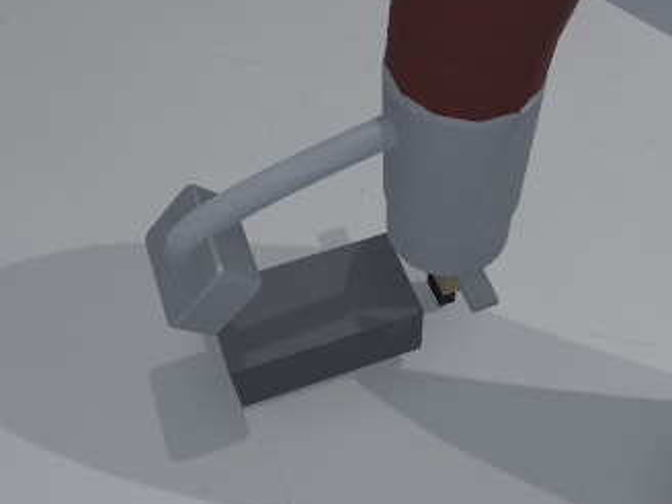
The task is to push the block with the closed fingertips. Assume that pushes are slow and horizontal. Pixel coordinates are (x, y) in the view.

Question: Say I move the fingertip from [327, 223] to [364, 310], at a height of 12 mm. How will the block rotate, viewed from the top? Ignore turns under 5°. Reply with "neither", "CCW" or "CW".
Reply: CW
